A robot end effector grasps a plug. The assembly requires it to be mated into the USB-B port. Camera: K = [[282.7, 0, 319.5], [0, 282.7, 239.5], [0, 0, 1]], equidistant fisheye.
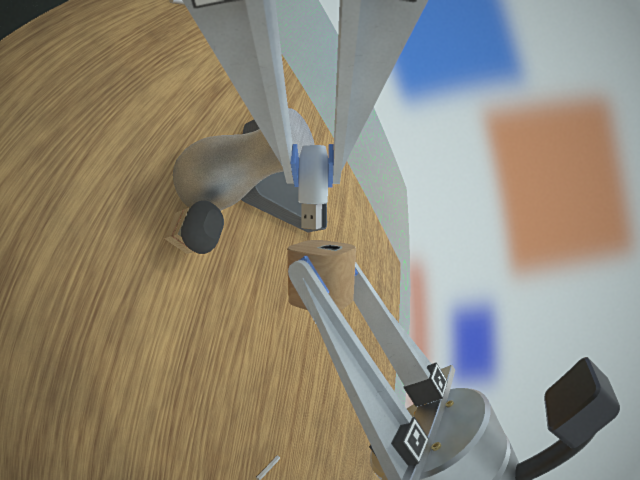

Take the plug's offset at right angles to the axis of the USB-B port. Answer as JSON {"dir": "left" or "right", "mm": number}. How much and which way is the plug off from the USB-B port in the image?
{"dir": "left", "mm": 9}
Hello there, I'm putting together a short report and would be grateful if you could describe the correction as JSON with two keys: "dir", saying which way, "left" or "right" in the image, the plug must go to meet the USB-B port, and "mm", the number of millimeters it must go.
{"dir": "right", "mm": 9}
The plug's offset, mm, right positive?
-9 mm
